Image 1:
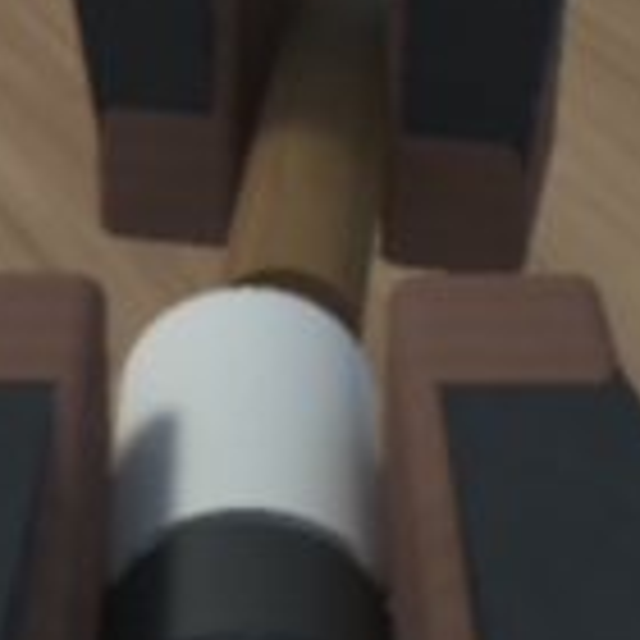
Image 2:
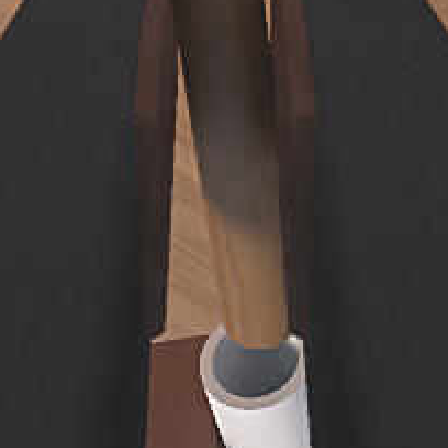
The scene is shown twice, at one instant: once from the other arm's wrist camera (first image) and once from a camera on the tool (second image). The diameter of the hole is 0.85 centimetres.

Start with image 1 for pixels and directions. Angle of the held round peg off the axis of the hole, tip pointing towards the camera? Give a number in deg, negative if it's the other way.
0
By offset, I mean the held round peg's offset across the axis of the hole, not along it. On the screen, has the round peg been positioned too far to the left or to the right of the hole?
It has been positioned too far to the right.
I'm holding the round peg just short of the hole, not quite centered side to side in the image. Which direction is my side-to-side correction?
Leftward.
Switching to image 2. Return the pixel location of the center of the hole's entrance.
(255, 357)
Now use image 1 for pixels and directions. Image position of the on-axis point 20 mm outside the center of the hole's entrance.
(247, 193)
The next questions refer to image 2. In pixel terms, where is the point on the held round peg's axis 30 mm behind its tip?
(225, 52)
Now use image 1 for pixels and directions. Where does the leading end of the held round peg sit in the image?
(283, 336)
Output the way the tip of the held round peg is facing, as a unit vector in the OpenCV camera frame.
[-0.13, 0.50, -0.86]
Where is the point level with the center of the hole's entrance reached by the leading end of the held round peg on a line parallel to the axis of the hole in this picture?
(284, 398)
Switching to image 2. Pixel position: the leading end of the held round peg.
(260, 315)
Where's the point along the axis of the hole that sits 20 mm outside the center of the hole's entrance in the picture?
(206, 202)
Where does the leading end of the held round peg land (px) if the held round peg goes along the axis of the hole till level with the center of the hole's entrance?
(272, 354)
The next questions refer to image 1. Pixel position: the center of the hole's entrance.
(246, 398)
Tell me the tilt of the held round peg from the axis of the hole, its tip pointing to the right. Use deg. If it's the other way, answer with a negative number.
-7
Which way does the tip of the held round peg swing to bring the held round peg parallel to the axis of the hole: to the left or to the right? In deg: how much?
Right, 7°
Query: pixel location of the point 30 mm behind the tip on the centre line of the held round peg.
(337, 73)
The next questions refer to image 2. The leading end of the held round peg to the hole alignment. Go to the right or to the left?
Left
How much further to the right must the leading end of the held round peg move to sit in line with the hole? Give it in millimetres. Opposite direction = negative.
-1.6
